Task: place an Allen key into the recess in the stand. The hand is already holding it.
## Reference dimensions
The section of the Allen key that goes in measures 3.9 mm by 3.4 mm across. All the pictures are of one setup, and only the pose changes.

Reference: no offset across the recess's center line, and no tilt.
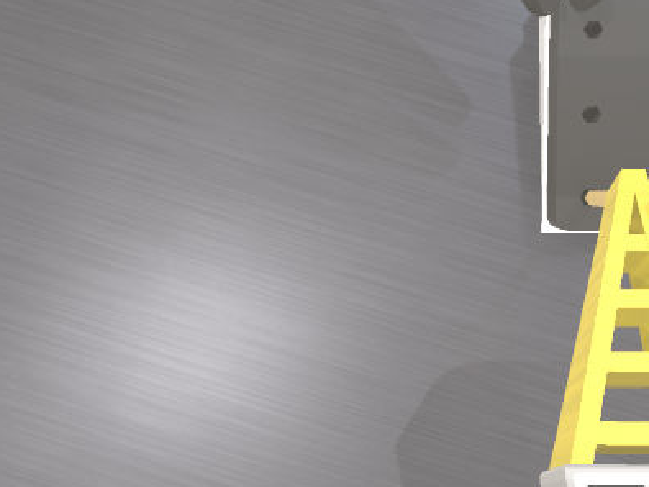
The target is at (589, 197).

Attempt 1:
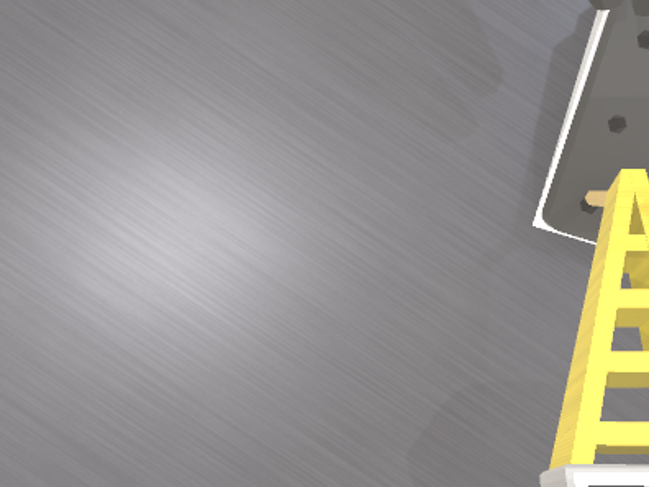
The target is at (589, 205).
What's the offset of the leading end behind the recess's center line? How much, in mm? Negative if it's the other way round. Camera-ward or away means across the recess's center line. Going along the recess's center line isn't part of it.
0.1
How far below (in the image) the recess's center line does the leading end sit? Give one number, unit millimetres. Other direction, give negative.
-1.9
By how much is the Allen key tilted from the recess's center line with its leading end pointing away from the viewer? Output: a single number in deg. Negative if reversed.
0
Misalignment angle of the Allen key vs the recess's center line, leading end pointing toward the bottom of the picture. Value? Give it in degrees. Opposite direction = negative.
4
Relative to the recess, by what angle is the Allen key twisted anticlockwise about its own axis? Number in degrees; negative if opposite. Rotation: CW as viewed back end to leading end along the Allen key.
16

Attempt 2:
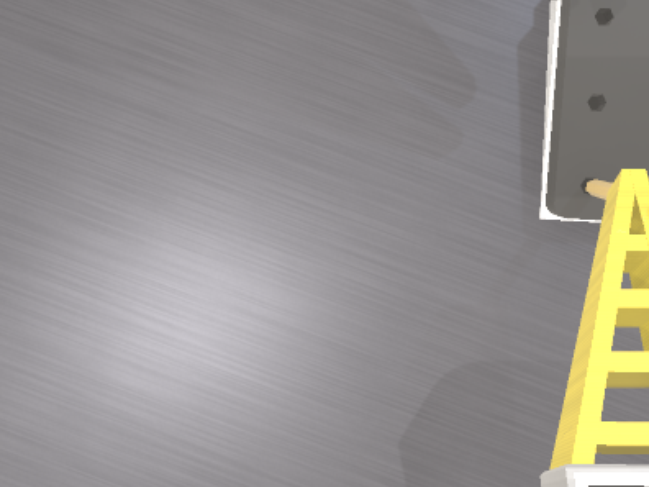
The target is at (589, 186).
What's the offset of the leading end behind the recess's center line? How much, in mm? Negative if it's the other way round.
0.2
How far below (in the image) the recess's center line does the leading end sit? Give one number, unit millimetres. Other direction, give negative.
0.2
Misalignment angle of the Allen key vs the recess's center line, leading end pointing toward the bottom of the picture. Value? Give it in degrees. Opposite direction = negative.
-4

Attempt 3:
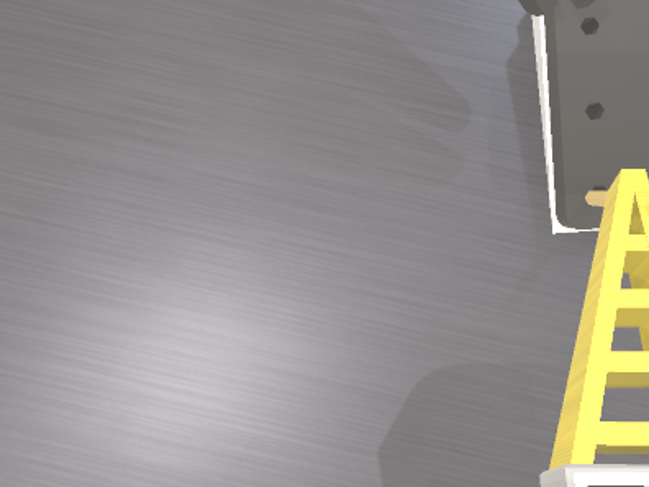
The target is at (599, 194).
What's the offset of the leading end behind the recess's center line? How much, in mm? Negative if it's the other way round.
-1.9
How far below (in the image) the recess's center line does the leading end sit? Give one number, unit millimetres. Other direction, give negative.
0.8
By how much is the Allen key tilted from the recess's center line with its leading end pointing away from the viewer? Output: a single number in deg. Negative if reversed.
2
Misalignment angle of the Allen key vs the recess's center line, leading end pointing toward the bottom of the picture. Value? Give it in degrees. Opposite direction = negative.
-1
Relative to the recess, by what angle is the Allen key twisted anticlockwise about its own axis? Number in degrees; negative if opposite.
-4

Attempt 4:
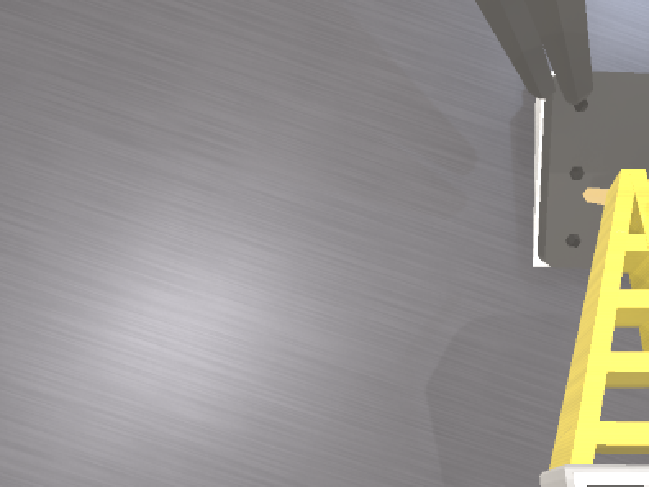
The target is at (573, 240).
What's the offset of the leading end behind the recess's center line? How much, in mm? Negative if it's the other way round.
-10.0
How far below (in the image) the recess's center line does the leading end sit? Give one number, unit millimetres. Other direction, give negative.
-12.7
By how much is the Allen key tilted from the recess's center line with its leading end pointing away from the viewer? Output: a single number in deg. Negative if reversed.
1

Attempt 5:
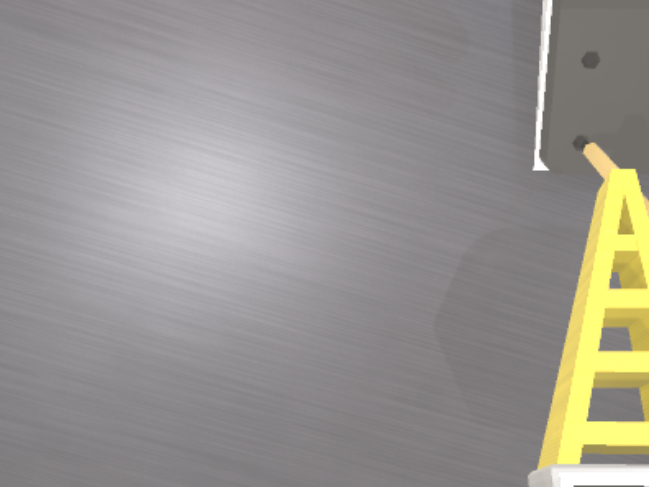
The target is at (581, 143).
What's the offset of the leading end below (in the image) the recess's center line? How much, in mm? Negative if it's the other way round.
-0.1
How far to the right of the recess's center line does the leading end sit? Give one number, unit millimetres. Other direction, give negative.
-0.2
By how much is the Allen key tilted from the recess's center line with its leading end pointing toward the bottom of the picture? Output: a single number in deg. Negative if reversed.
-6
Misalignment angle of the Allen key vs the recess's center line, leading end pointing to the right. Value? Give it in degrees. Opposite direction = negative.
1
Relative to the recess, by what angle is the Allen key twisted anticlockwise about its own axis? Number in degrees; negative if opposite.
22

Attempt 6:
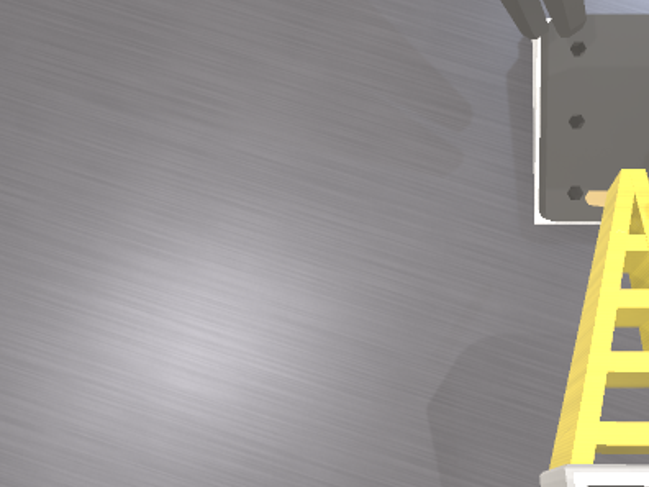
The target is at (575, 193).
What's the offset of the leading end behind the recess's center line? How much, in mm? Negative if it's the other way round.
-3.0
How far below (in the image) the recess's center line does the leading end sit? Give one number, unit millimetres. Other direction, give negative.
0.9
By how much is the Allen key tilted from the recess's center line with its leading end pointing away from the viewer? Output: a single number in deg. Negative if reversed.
0
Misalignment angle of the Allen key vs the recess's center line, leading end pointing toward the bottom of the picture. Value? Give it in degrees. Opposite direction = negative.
0
